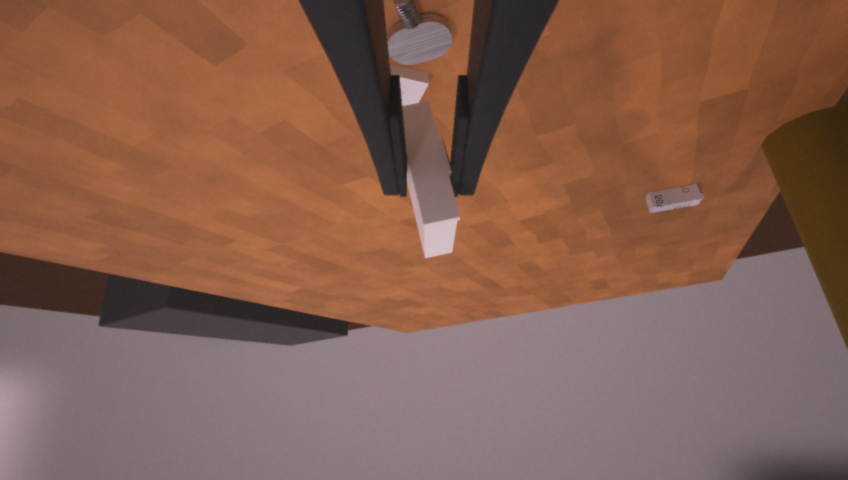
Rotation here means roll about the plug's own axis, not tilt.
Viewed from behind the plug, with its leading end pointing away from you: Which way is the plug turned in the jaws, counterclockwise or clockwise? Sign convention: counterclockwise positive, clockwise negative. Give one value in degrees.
13

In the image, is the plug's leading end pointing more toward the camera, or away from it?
Away

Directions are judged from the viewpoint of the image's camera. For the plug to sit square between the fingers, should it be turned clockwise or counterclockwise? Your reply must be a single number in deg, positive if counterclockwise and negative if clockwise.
-13

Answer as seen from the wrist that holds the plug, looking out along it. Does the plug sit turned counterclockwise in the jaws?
Yes

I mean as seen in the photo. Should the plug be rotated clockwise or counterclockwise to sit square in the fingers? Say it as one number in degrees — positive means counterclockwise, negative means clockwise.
-13
